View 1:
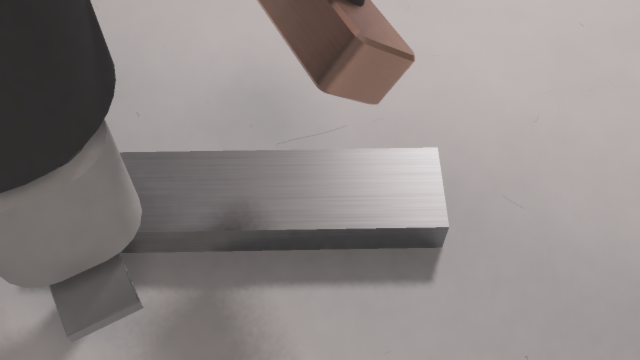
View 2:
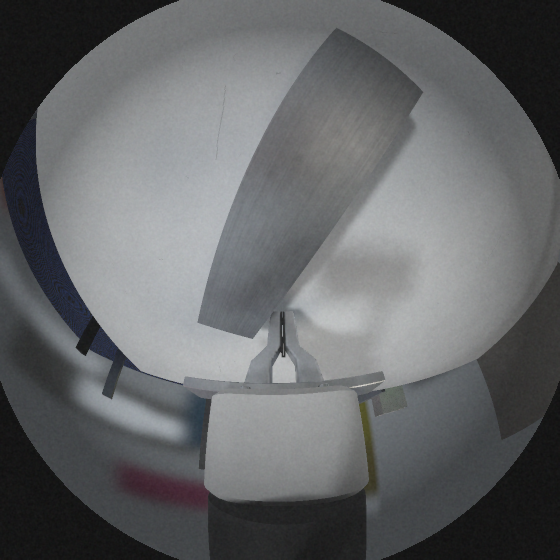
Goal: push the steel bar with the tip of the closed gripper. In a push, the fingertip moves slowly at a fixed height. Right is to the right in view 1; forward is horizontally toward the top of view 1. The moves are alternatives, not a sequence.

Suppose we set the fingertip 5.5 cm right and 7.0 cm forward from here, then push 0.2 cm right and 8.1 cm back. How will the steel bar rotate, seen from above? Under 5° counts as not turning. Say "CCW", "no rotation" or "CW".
CCW

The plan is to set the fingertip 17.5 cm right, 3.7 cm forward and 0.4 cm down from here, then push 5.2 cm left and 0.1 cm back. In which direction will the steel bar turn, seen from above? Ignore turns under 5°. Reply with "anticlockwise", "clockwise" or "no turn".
no turn

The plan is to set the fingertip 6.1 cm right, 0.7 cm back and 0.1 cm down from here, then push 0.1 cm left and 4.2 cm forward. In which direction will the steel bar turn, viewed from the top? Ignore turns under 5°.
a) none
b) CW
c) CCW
a

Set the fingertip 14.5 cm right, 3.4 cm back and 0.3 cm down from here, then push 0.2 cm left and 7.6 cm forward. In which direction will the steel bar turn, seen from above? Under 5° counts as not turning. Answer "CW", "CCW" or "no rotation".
CCW

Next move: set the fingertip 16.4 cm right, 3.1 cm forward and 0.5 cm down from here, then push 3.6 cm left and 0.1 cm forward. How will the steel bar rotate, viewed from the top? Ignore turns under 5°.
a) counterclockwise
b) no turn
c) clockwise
b
